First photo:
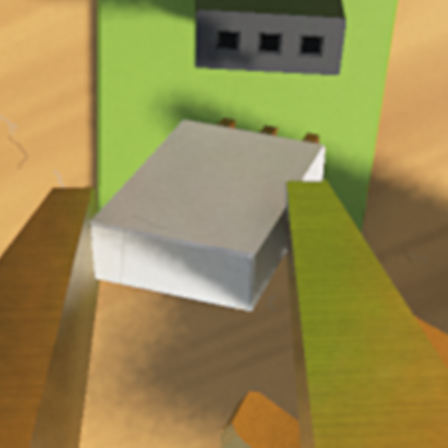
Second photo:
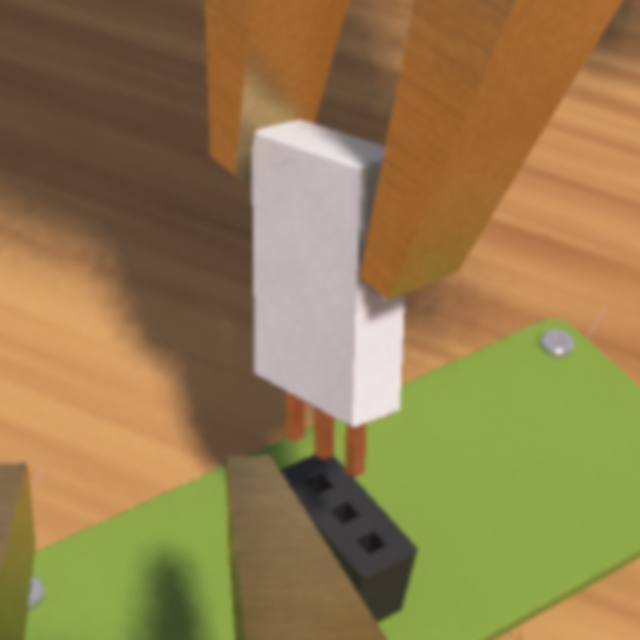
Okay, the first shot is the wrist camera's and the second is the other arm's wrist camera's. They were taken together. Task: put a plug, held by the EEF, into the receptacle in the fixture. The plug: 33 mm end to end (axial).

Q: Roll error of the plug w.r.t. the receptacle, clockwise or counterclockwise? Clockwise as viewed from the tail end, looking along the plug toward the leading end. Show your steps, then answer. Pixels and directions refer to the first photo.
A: Across its leading end, its midline runs from (222, 123) to (319, 140)
Matched to the receptacle, that would run from (223, 121) to (319, 142)
So it's rolled about 2° counterclockwise
=> Counterclockwise
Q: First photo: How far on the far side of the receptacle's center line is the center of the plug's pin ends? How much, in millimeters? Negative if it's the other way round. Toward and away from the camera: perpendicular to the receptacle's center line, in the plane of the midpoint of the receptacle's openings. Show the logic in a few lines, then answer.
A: The first photo: leading end at (270, 131), receptacle at (269, 43)
The second photo: leading end at (324, 454), receptacle at (345, 510)
Let g be the gap along the axis, d the offset away from the first photo's camera, and s the offset to the right in the first photo
s ≈ -0.7 mm
In the first photo it looks 10.0 mm out along the axis: 0.48 g + 0.87 d = 10.0
In the second photo it looks 5.5 mm out along the axis: 0.64 g - 0.61 d - 0.46 s = 5.5
Solving: g = 12.5 mm, d = 4.6 mm
=> 4.6
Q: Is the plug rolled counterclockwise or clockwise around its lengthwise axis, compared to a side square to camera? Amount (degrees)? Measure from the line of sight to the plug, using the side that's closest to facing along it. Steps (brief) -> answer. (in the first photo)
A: Across its leading end, its midline runs from (222, 123) to (319, 140)
Square to the camera, that would run from (230, 101) to (311, 162)
So it's rolled about 30° counterclockwise
=> Counterclockwise, 30 degrees
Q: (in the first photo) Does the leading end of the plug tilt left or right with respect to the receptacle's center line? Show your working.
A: Leading end at (270, 131)
30 mm back along its center line: (182, 250)
If it were straight, that would be at (284, 298)
The difference has a component of 96.5 px left
At about 10.34 px/mm, that's 96.5 / 10.34 = 9.3 mm
Its tail end leans asin(9.3 / 30) = 18° that way, so its leading end points right
=> Right
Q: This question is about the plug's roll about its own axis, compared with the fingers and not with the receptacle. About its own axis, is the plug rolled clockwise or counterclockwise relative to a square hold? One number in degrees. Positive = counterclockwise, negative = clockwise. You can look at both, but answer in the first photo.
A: -5
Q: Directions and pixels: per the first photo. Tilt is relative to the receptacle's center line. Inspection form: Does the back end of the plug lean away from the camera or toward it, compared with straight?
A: The back end leans 11° toward the camera.
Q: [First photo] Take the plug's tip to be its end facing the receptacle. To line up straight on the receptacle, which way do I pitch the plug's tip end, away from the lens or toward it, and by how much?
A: Toward the lens, 11°
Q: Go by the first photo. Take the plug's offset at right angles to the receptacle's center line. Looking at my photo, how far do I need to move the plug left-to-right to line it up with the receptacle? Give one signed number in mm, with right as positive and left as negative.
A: +0.7 mm
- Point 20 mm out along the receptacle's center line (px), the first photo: (277, 133)
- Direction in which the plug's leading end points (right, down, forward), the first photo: [0.26, -0.46, 0.85]
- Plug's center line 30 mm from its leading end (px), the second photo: (328, 177)
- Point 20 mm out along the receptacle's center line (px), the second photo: (368, 389)
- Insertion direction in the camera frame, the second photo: [-0.06, 0.62, 0.78]
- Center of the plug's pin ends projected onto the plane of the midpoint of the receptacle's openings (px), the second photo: (312, 526)
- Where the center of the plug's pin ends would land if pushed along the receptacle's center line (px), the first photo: (266, 77)
